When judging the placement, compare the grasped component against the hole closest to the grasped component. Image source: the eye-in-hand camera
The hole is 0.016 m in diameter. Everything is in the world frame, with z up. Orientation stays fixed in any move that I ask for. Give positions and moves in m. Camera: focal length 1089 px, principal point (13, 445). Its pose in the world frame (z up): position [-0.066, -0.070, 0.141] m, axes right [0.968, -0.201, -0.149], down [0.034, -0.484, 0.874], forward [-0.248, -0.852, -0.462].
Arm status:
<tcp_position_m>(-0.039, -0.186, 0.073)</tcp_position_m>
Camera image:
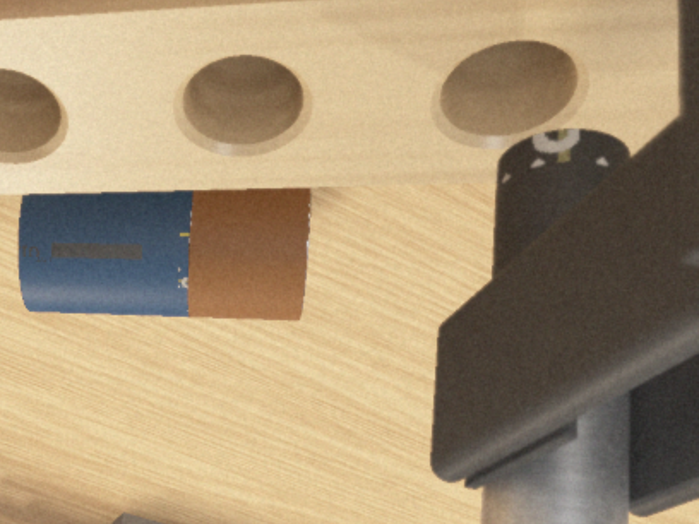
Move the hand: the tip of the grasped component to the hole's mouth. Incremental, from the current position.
(-0.005, -0.001, -0.011)
